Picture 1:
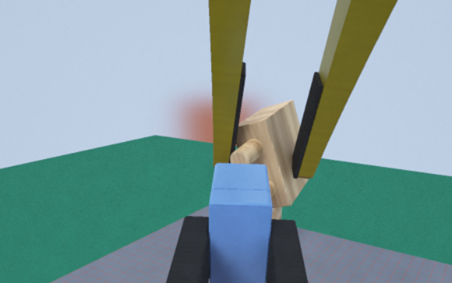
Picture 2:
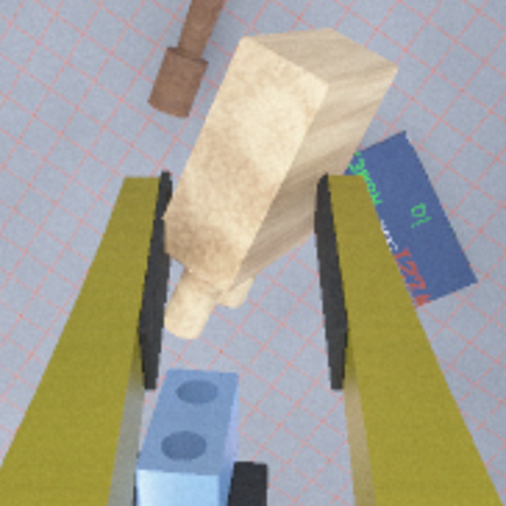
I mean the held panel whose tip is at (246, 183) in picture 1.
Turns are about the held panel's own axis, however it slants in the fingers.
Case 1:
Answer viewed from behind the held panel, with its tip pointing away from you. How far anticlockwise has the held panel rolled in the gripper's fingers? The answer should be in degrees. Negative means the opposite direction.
-28
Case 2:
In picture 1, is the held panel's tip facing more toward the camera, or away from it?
toward
